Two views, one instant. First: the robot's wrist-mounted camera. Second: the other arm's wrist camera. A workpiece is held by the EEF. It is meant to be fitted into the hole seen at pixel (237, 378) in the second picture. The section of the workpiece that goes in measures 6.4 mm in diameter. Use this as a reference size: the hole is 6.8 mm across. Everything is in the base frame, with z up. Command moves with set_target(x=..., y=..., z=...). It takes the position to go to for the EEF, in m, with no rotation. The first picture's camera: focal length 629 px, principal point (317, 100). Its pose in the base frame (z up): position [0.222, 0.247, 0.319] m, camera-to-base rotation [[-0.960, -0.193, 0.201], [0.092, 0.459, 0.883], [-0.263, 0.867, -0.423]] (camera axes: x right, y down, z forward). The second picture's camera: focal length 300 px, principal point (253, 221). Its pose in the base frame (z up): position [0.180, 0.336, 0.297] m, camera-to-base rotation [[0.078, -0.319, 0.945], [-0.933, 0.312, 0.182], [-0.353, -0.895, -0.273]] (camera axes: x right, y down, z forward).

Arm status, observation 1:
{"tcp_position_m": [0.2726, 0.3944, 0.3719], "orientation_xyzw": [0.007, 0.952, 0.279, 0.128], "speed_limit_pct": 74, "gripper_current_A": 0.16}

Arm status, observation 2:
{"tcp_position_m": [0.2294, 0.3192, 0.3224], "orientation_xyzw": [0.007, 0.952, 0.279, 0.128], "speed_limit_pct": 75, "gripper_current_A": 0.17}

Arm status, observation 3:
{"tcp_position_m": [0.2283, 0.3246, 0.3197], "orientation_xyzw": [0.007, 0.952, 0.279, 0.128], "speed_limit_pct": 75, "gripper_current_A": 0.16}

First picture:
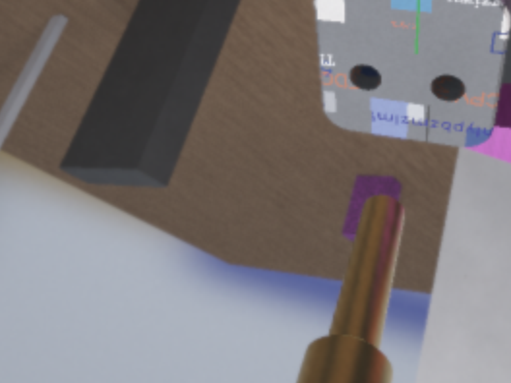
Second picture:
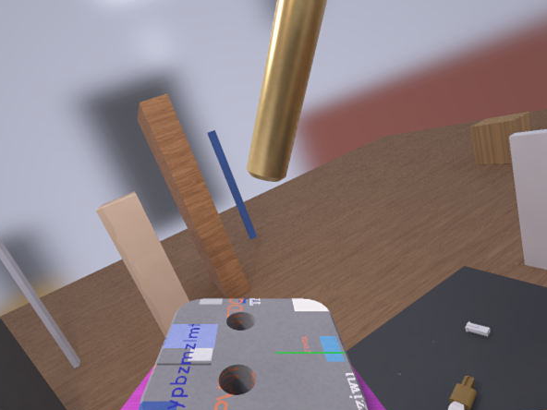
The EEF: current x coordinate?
0.2283
